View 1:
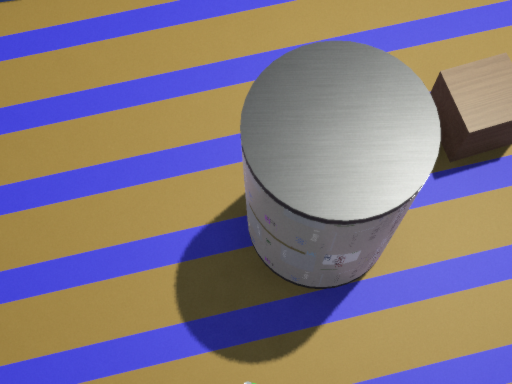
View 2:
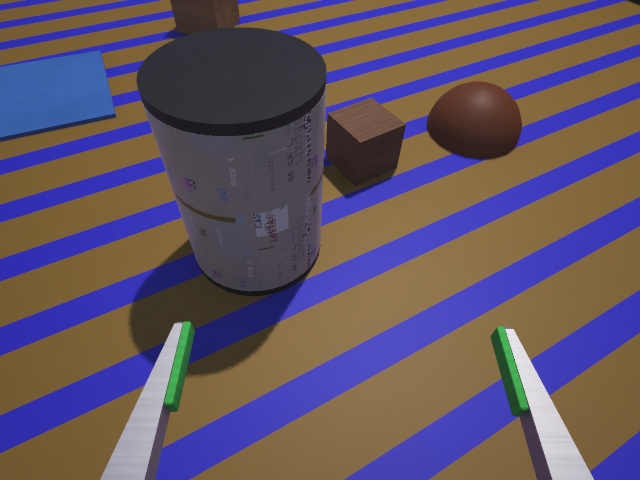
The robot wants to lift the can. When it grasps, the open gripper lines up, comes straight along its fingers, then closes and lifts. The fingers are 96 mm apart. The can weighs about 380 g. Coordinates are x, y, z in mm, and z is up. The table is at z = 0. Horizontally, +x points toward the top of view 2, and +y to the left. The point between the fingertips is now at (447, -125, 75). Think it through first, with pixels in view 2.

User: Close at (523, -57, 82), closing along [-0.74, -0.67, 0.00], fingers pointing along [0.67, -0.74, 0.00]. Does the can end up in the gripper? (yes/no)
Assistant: Open fingertips: (123, 105) and (243, 218)
Their height above the table: 82 mm
Way in: clear.
The fingers overlap it by 5 mm from their tips.
They meet a corner or a slope.
That's too steep for friction to hold.
Answer: no
